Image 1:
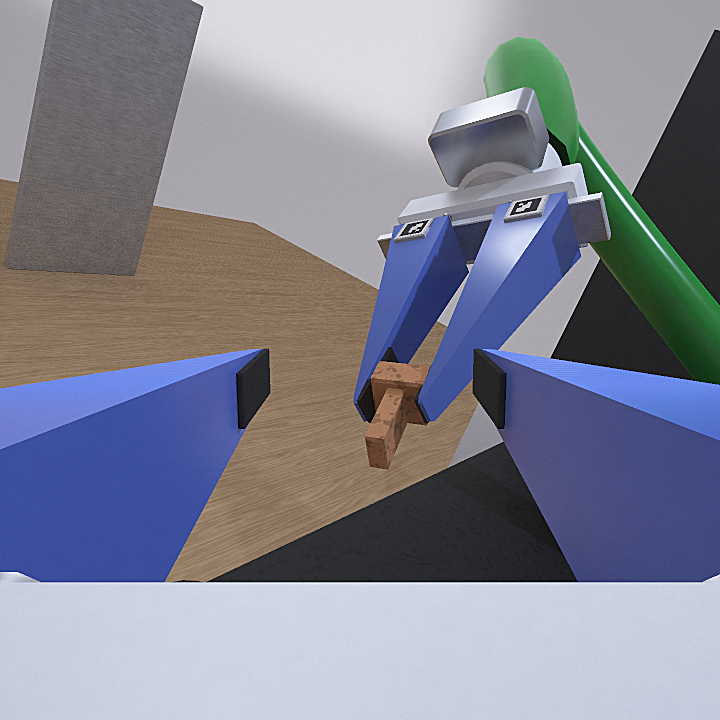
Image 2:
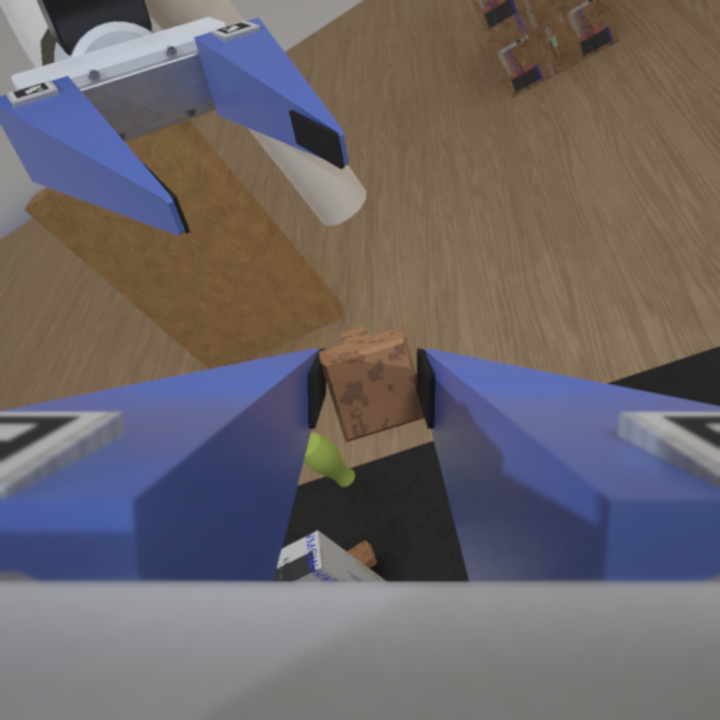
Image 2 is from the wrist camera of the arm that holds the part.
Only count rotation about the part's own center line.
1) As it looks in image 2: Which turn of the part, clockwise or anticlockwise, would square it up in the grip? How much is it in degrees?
clockwise, 15°
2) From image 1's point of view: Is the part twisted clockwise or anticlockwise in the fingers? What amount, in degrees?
clockwise, 15°
